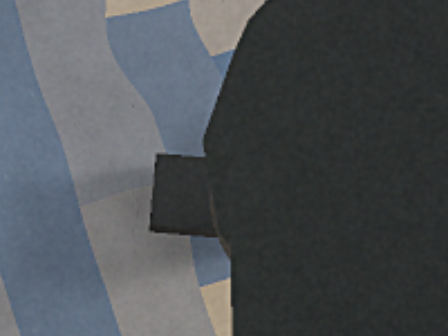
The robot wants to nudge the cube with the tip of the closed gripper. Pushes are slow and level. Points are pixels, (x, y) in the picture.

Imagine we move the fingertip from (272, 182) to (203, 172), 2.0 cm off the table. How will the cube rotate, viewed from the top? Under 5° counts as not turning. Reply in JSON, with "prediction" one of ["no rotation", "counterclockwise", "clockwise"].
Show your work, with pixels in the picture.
In the picture, it goes mostly left.
The center of mass is at (187, 196).
The push's line passes above the center of mass.
Pushing left, above the center of mass, turns it counterclockwise.
Answer: {"prediction": "counterclockwise"}
